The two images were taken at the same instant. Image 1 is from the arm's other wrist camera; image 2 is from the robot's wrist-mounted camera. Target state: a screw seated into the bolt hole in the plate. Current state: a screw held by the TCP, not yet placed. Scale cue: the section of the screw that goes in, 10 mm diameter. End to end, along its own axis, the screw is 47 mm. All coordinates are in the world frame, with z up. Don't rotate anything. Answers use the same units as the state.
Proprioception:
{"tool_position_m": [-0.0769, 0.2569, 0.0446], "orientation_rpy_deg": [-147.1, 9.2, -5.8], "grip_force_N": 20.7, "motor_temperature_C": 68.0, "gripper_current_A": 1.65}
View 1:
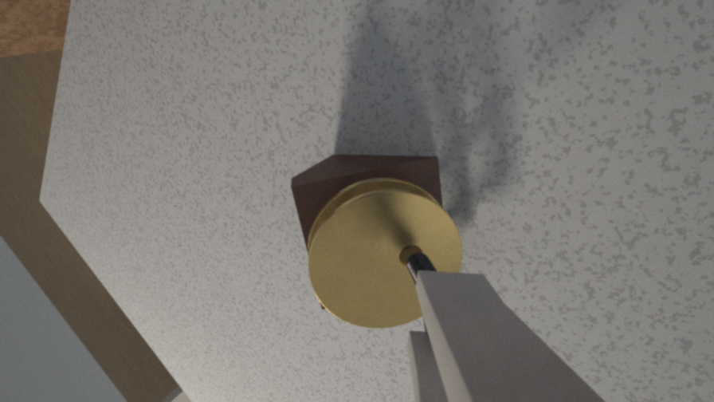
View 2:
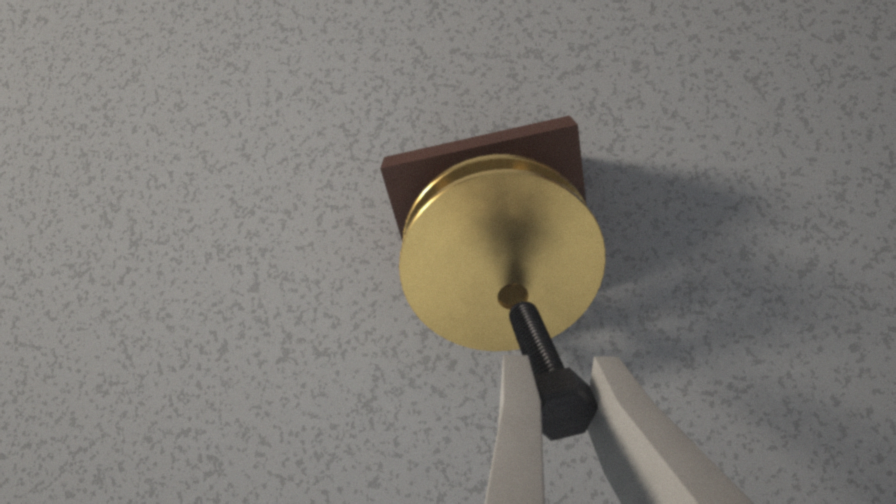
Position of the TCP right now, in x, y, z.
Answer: [-0.0769, 0.2569, 0.0446]
